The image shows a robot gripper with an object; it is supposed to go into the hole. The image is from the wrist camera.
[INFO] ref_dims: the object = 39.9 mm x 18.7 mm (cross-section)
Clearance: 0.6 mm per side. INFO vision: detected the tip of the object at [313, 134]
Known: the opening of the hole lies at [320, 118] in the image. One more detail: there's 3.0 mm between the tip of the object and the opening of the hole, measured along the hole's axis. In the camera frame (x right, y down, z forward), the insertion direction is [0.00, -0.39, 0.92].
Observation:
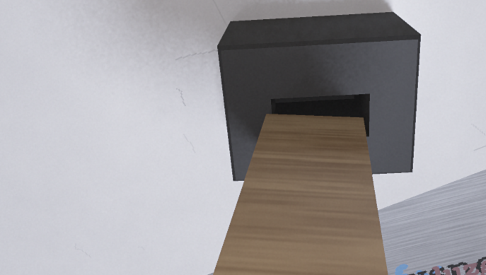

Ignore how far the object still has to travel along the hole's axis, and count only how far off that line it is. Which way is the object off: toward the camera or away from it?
Away from the camera, 5.8 mm.
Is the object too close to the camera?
No.
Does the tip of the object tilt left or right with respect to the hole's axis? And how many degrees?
6° right
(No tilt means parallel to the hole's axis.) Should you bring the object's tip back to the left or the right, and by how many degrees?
The left, 6°
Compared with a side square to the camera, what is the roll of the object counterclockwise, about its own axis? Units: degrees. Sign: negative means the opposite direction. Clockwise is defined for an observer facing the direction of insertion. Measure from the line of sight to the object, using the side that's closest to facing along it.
3
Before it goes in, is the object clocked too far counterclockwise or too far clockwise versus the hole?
clockwise
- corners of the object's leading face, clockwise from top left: [269, 115], [359, 119], [357, 153], [270, 149]
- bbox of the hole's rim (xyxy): [270, 93, 369, 141]
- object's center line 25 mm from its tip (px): [311, 164]
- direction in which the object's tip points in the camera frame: [0.10, -0.39, 0.91]
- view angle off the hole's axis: 24°
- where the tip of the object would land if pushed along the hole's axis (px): [313, 131]
